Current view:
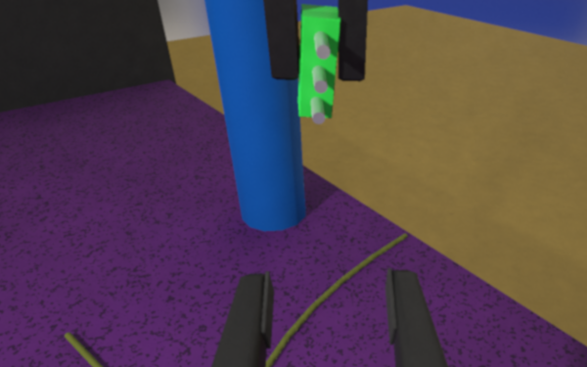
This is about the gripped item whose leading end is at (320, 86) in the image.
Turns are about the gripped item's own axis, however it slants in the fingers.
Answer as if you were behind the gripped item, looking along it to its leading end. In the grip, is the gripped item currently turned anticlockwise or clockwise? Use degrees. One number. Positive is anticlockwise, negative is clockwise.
5
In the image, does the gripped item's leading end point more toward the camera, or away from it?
Toward
